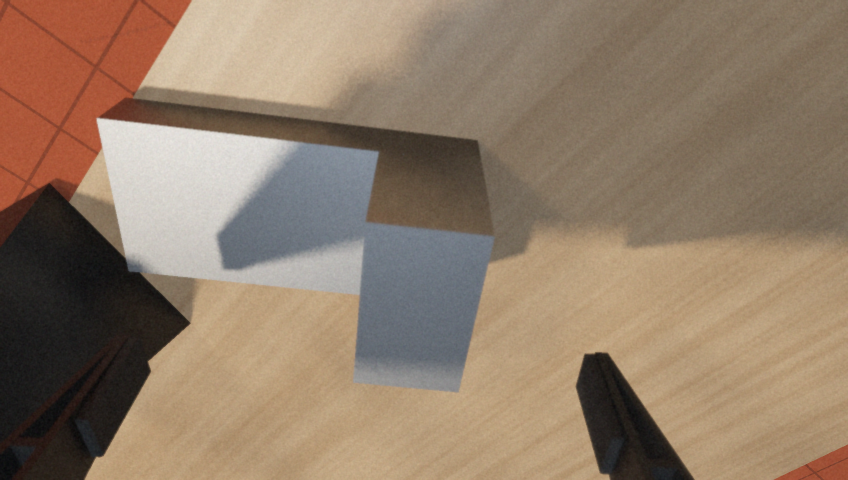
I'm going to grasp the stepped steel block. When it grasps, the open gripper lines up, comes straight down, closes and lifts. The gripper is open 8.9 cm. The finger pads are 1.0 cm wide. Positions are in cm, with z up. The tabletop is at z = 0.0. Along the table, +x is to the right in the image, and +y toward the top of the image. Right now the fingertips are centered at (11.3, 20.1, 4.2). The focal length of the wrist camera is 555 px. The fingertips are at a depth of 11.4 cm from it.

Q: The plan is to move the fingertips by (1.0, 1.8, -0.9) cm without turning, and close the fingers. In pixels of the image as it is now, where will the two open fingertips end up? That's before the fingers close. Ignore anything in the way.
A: (191, 257) and (630, 273)

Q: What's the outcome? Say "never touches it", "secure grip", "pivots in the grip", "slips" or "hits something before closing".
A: secure grip
